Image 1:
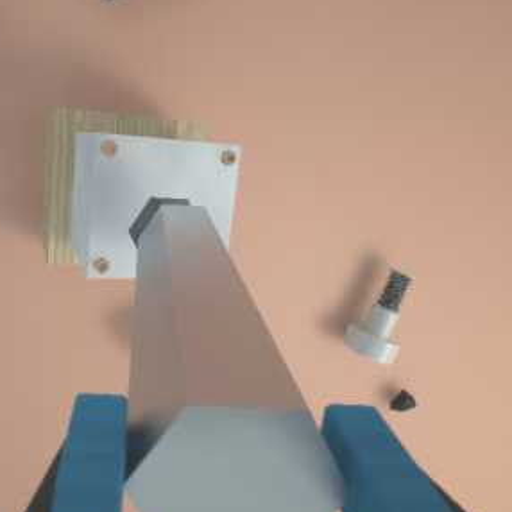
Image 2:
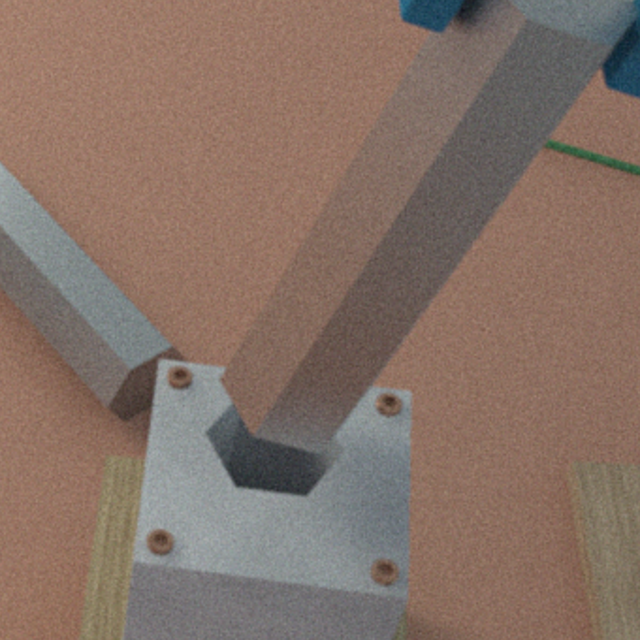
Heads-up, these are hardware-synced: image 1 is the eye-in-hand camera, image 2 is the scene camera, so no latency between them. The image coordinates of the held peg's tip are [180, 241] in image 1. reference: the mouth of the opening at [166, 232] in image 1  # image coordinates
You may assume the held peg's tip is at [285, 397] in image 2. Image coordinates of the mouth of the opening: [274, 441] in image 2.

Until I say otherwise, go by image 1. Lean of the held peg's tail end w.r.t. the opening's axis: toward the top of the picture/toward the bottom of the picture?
down
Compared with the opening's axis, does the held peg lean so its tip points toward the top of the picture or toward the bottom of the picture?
up
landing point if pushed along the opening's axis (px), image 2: [274, 441]
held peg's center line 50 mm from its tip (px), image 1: [192, 294]
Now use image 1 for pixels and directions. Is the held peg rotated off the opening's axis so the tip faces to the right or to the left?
right
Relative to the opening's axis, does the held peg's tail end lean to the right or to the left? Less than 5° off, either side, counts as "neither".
left
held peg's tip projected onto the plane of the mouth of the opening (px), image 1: [166, 232]
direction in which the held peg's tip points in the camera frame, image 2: [-0.31, 0.61, 0.73]
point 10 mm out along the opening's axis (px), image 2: [280, 417]
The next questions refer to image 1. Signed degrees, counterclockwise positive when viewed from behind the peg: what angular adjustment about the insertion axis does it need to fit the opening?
-3
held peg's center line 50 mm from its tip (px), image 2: [383, 249]
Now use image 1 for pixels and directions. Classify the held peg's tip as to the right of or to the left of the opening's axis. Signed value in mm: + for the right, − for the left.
0.0
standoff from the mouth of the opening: 17.5 mm
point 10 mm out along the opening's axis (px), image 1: [174, 237]
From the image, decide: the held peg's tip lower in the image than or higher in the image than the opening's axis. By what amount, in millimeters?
0.0 mm
